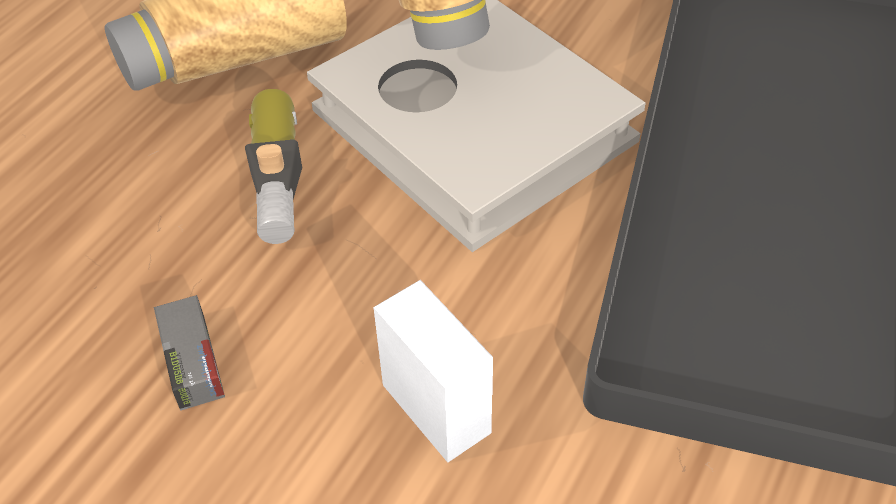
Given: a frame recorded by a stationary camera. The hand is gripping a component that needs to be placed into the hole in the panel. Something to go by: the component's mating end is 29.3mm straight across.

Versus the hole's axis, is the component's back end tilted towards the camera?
no
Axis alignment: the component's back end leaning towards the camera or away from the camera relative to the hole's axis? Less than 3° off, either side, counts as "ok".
away
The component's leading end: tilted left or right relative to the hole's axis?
right
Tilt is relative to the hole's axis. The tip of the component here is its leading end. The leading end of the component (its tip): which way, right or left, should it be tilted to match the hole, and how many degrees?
Left, 9°
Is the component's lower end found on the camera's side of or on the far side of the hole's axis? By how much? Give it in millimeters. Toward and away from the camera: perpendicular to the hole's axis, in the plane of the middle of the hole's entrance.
7.7 mm to the far side
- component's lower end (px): [453, 35]
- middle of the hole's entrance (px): [417, 85]
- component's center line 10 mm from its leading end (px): [448, 11]
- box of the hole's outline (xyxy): [378, 59, 457, 112]
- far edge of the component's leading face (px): [454, 23]
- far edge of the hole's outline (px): [417, 59]
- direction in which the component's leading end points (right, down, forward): [0.19, 0.84, 0.51]
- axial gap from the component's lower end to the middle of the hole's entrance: 18.2 mm
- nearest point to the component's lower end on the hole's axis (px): [415, 49]
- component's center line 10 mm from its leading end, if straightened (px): [453, 14]
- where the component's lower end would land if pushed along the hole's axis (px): [454, 71]
